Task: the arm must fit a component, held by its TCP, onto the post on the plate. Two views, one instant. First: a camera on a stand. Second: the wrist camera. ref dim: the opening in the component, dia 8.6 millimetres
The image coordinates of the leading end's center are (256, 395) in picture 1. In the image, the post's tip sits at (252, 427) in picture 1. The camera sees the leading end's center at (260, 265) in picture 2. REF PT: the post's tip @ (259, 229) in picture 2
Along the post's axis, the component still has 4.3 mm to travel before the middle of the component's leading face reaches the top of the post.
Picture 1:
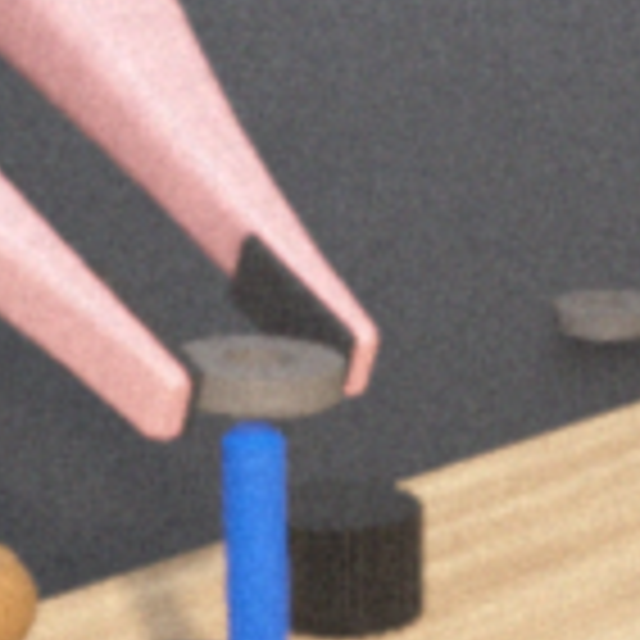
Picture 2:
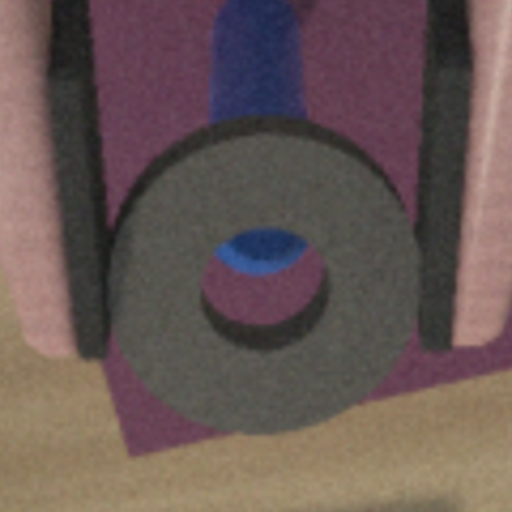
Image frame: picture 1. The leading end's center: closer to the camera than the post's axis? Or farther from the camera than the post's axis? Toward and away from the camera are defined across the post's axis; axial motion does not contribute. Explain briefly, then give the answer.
Picture 1: leading end at (256, 395), post at (252, 427)
Picture 2: leading end at (260, 265), post at (259, 229)
Let g be the gap along the axis, d the offset away from picture 1's camera, and s the offset to the right in picture 1
s ≈ 0.6 mm
In picture 1 it looks 3.9 mm out along the axis: 0.95 g + 0.3 d = 3.9
In picture 2 it looks 2.3 mm out along the axis: 0.33 g - 0.77 d + 0.54 s = 2.3
Solving: g = 4.3 mm, d = -0.7 mm
Answer: closer
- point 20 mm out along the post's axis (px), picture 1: (249, 266)
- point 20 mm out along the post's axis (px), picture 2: (261, 341)
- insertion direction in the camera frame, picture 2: [0.02, -0.54, 0.84]
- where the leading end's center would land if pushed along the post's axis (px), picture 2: (259, 243)
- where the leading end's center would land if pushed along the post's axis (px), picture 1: (257, 429)
